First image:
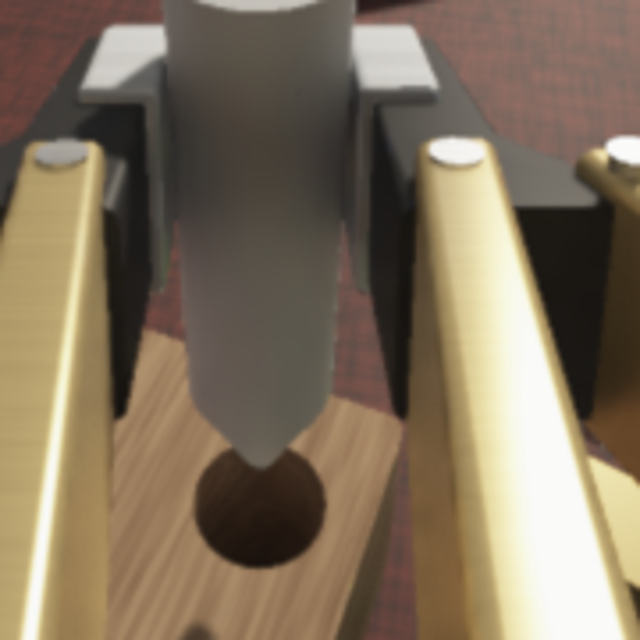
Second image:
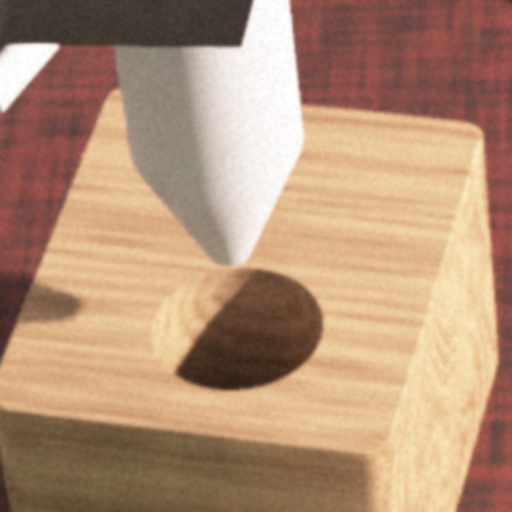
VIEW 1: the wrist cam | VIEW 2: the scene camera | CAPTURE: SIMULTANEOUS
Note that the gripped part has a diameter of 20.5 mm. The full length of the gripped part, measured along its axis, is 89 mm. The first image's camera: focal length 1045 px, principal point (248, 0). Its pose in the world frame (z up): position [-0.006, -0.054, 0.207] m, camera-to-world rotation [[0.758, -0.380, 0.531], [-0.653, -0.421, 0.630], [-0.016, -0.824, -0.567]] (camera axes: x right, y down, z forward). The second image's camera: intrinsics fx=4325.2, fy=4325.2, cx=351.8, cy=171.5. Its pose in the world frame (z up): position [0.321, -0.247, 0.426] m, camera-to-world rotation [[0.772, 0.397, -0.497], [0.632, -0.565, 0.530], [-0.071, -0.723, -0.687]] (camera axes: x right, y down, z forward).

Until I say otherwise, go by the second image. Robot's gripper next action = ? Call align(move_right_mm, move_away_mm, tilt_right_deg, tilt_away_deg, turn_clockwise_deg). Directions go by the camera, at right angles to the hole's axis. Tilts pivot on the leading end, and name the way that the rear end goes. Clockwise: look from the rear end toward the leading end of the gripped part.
align(-0.1, 0.3, 0, 0, 0)
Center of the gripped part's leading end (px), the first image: (260, 451)
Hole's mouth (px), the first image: (259, 501)
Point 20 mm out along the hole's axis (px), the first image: (258, 427)
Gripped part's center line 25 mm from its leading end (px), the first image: (260, 347)
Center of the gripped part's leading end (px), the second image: (229, 251)
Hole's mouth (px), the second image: (237, 328)
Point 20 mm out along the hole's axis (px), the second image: (223, 212)
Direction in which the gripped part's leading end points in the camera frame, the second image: [0.07, 0.72, 0.69]
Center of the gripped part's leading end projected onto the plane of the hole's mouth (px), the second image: (239, 329)
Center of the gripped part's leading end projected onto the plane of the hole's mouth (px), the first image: (261, 501)
